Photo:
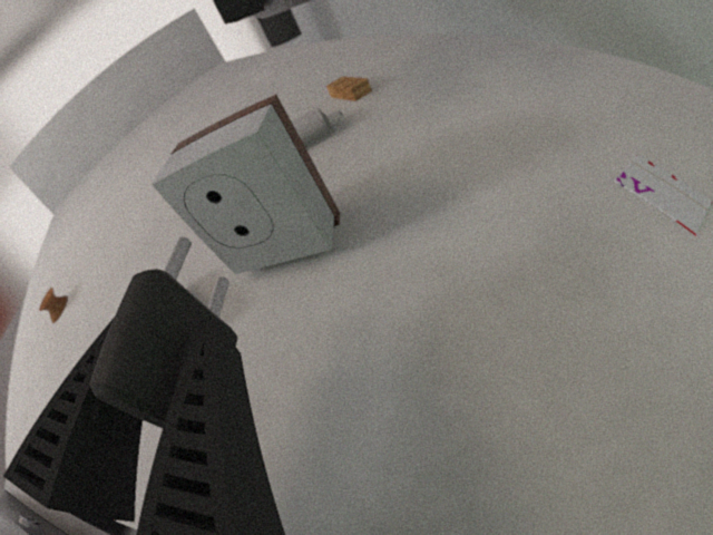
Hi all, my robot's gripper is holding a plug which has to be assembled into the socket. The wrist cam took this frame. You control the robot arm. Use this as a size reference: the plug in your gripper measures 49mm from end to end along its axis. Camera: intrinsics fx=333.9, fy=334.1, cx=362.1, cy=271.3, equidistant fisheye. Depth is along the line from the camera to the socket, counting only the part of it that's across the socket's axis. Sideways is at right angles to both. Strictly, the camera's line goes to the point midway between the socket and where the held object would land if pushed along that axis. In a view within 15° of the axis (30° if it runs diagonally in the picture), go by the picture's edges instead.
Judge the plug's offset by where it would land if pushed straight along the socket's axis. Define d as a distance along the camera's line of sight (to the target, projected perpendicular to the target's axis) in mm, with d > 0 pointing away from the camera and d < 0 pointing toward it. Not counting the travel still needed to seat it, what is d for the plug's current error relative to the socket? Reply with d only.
-9.0
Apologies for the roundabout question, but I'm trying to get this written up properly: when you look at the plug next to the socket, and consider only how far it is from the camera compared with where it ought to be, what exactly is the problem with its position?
It's too close to the camera
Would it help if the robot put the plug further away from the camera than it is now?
Yes
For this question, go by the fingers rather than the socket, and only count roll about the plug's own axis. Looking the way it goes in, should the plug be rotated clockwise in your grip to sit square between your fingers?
Yes
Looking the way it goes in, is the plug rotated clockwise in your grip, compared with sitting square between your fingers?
No
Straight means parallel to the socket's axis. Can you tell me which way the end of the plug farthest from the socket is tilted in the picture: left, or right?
Left
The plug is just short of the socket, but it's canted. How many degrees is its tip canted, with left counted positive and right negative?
-2°
